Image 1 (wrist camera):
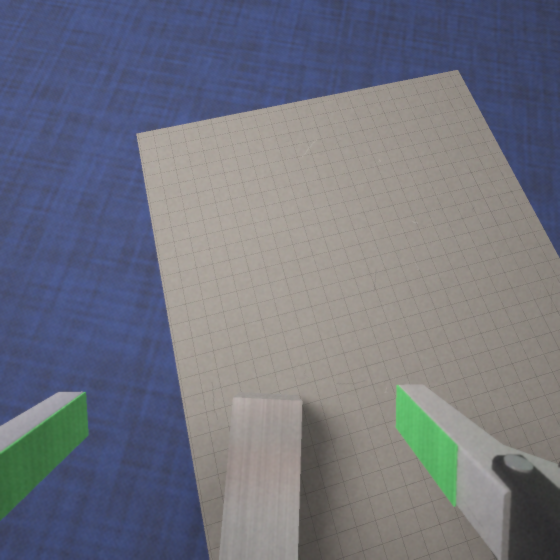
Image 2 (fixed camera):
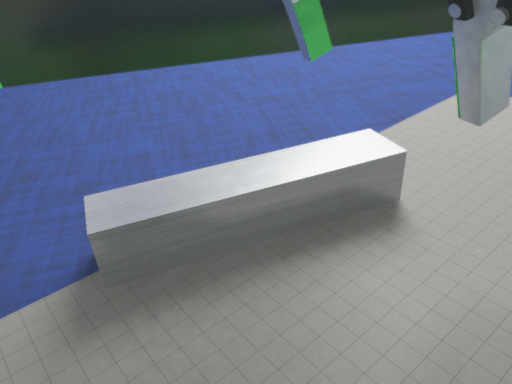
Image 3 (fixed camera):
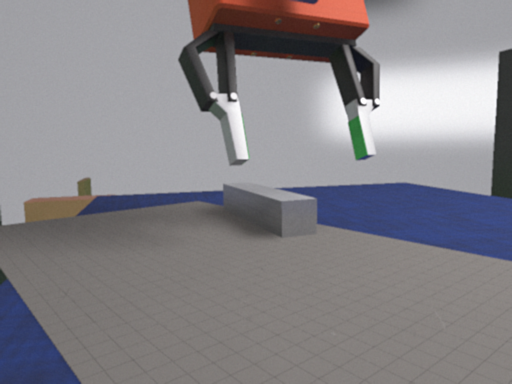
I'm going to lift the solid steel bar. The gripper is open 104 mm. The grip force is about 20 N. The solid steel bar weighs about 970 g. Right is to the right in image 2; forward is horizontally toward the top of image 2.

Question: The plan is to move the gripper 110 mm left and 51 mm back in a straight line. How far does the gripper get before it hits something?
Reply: All the way
